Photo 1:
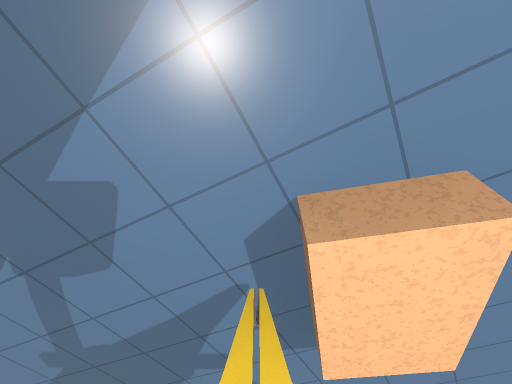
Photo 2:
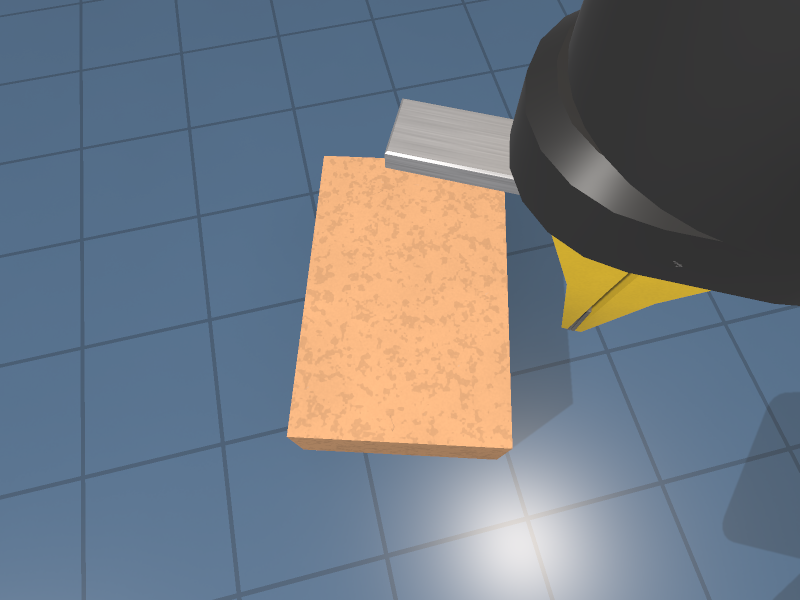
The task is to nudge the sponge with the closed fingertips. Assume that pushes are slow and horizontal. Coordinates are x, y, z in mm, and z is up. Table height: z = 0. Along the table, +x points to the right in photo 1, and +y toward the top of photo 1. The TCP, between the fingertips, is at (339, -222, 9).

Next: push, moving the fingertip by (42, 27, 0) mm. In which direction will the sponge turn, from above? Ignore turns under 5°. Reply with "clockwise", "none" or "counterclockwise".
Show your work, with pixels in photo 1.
The push goes from (256, 290) to (348, 254).
In photo 1, it goes mostly right.
The center of mass is at (383, 291). Projected to the push's height, it's at (379, 282).
The push's line passes above the center of mass.
Pushing right, above the center of mass, turns it clockwise.
Answer: clockwise

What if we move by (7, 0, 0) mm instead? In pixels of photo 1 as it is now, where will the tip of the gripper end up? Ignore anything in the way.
(270, 290)

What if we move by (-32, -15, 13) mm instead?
(193, 330)
